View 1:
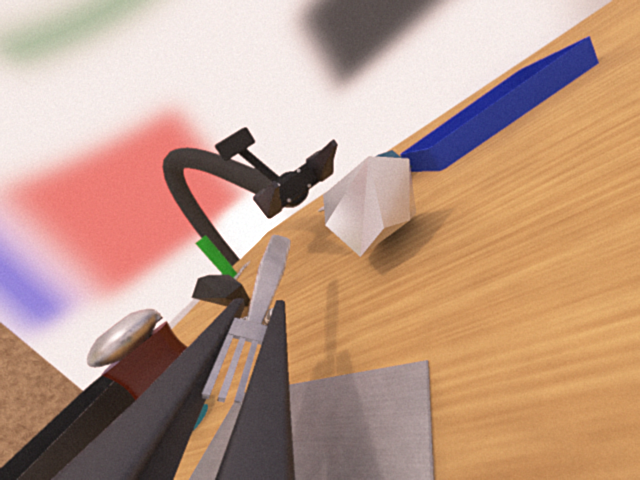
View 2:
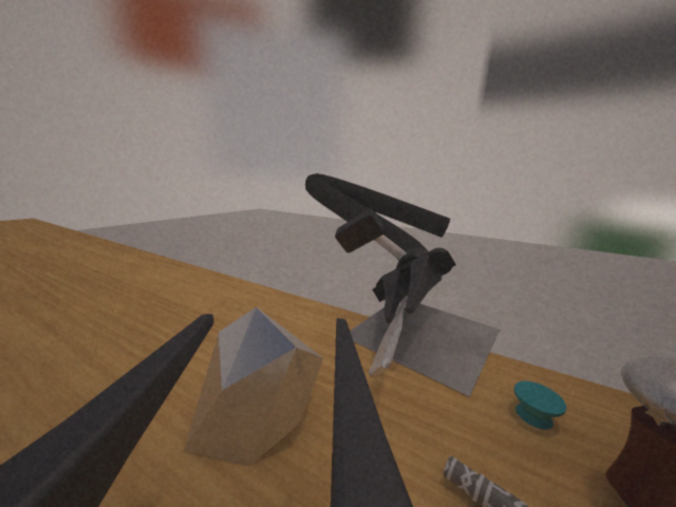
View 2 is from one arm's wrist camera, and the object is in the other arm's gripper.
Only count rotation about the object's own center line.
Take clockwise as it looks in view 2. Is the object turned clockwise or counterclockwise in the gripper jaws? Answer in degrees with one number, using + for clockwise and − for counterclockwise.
-17
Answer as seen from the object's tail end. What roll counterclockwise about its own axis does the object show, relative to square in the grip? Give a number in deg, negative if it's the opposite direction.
-17
